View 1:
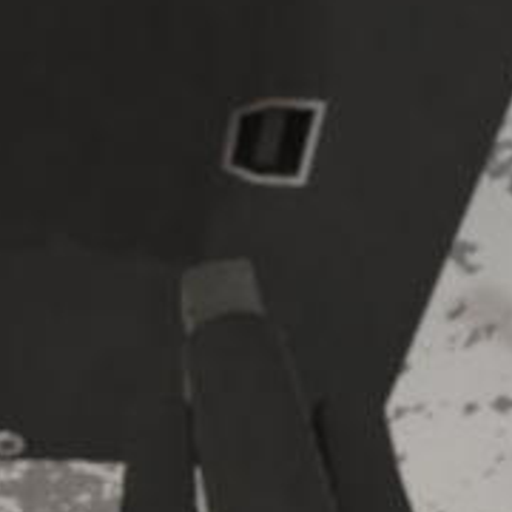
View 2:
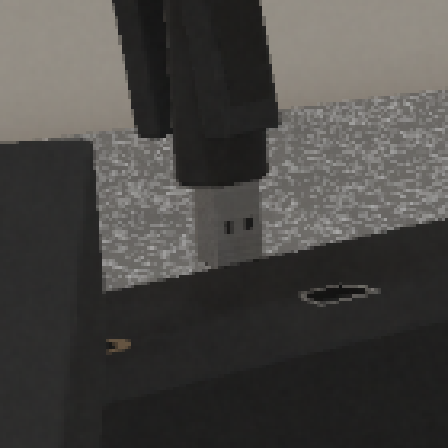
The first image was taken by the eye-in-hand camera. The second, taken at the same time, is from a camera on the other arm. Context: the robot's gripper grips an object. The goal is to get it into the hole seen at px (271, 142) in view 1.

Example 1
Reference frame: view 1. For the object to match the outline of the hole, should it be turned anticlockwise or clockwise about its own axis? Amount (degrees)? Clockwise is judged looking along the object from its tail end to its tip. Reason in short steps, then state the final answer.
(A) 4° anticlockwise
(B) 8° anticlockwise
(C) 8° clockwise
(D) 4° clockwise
Across its tip, its midline runs from [182, 291] to [246, 286]
Matched to the hole, that would run from [182, 288] to [245, 289]
So it's rolled about 8° anticlockwise
Answer: C
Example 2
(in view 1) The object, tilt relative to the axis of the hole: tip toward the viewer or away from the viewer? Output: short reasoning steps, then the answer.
Tip at [214, 288]
30 mm back along its center line: [263, 492]
If it were straight, that would be at [247, 501]
The difference has a component of 5.5 px toward the viewer
At about 6.75 px/mm, that's 5.5 / 6.75 = 0.8 mm
Its tail end leans asin(0.8 / 30) = 2° that way, so its tip points away from the viewer
Answer: Away
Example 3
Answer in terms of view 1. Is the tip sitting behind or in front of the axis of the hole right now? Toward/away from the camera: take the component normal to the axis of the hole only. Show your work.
View 1: tip at [214, 288], hole at [271, 142]
View 2: tip at [226, 260], hole at [335, 293]
Let g be the gap along the axis, d the offset away from view 1's camera, and s the offset to the right in view 1
s ≈ -9.3 mm
In view 1 it looks 13.8 mm out along the axis: 0.55 g + 0.83 d + 0.06 s = 13.8
In view 2 it looks 6.4 mm out along the axis: 0.97 g - 0.17 d - 0.15 s = 6.4
Solving: g = 7.3 mm, d = 12.4 mm
Answer: Behind
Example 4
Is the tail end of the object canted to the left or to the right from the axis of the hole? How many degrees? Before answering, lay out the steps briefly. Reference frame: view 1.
Tip at [214, 288]
30 mm back along its center line: [263, 492]
If it were straight, that would be at [247, 501]
The difference has a component of 17.8 px to the right
At about 11.09 px/mm, that's 17.8 / 11.09 = 1.6 mm
Its tail end leans asin(1.6 / 30) = 3° that way, so its tip points to the left
Answer: Right, 3°
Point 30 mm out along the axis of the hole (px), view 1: [320, 329]
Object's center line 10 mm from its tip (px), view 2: [222, 192]
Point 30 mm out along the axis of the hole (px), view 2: [313, 92]
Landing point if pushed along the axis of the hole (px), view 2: [232, 309]
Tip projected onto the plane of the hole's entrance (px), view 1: [208, 249]
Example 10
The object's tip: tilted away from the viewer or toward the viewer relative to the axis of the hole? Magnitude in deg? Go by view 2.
Away, 1°
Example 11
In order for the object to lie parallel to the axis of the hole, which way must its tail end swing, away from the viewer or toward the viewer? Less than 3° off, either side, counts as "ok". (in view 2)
ok
